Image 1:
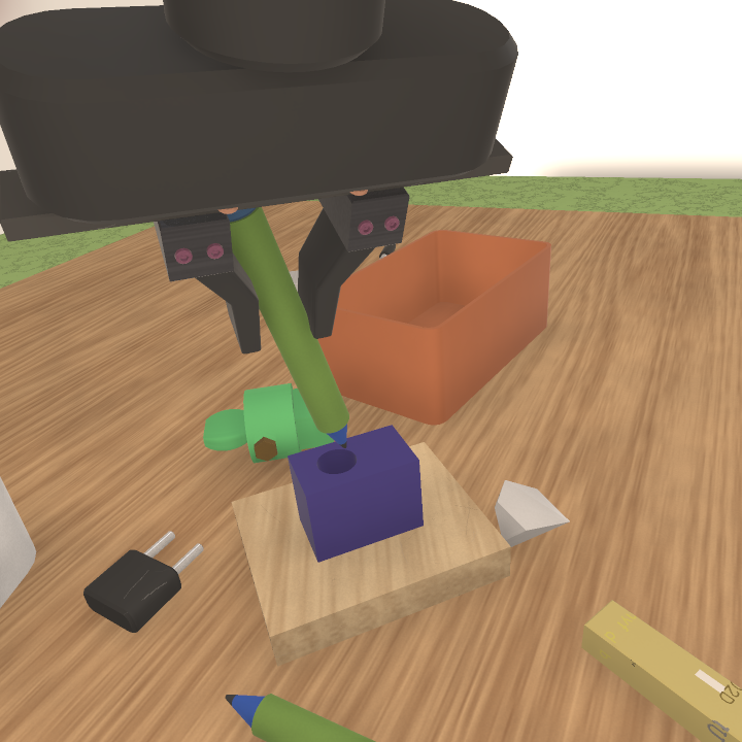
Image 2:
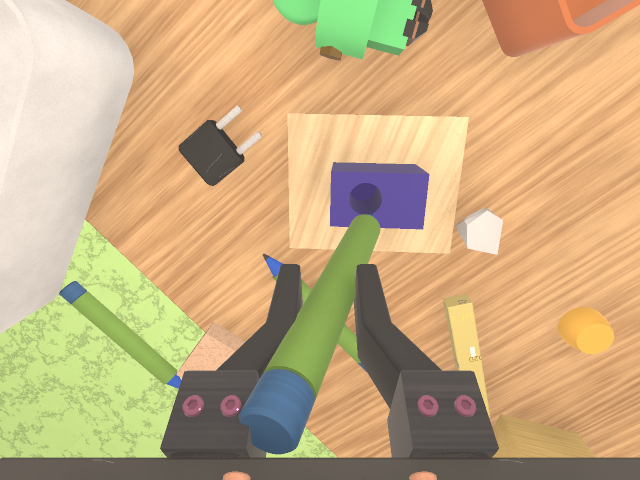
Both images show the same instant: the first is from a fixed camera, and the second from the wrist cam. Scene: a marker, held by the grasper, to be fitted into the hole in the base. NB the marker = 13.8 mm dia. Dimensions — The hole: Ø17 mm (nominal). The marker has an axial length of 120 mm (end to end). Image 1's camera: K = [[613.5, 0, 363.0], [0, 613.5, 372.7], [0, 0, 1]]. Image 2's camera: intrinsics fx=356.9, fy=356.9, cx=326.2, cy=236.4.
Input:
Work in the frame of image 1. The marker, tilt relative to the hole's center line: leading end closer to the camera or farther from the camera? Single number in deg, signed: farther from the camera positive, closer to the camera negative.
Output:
+10.8
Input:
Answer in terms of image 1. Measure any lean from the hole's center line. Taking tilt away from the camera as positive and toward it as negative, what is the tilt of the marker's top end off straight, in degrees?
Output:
-10.8°
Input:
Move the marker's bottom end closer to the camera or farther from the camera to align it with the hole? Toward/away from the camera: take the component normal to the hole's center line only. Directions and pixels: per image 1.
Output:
Farther
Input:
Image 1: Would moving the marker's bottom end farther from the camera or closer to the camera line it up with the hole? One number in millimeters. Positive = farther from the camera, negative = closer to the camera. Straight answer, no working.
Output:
+5
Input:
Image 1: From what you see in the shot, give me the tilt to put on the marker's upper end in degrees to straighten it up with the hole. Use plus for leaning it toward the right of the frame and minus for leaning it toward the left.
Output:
11.6°
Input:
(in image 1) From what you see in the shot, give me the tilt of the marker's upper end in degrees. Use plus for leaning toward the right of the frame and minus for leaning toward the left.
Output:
-11.6°
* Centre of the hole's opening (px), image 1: (336,461)
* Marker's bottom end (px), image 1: (345,447)
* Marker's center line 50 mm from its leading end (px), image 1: (304,357)
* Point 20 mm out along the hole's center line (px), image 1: (331,421)
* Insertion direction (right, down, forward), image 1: [0.10, 0.87, 0.49]
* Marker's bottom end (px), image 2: (371,214)
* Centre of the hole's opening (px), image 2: (365,199)
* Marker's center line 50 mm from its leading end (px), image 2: (347,264)
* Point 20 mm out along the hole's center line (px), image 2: (367,209)
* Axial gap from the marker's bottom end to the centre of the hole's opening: 10 mm
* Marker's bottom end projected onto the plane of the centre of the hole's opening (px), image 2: (370,209)
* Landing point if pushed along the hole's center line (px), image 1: (347,466)
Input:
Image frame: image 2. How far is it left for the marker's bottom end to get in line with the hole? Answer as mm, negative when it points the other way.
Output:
+3
